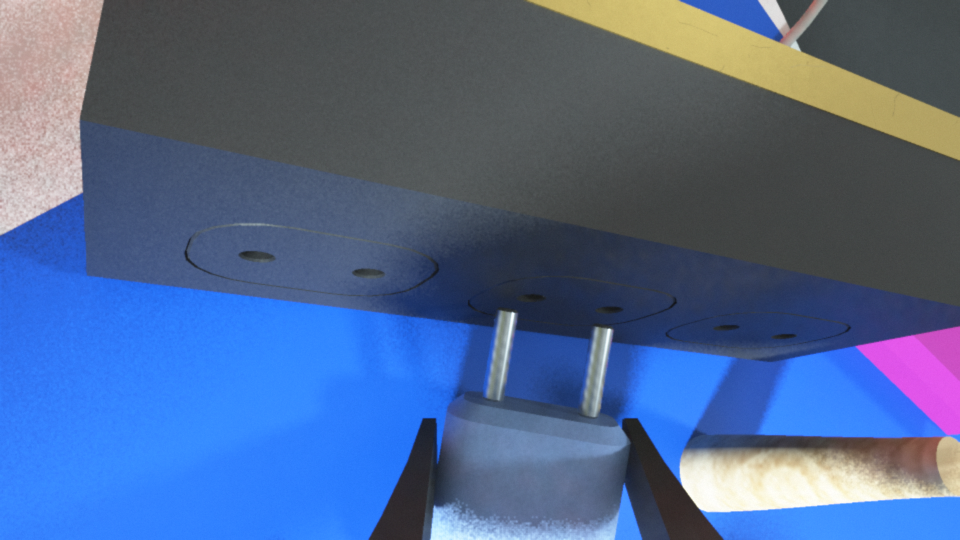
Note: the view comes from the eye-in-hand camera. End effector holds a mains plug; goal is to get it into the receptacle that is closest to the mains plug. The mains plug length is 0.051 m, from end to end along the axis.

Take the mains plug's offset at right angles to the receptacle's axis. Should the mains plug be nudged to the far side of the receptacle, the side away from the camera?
Yes

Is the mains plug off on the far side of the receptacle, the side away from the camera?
No

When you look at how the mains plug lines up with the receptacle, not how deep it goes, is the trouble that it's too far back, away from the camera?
No

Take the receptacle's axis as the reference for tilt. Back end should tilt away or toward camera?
toward

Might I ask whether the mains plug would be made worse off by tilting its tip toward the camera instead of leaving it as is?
Yes

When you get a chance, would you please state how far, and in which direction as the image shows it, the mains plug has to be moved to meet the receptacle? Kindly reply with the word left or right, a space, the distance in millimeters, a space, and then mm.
right 3.2 mm

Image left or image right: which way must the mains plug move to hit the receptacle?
Image right

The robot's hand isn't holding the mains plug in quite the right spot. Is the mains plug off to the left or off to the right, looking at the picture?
It's off to the left.

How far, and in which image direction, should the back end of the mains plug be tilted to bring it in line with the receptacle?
11° to the right
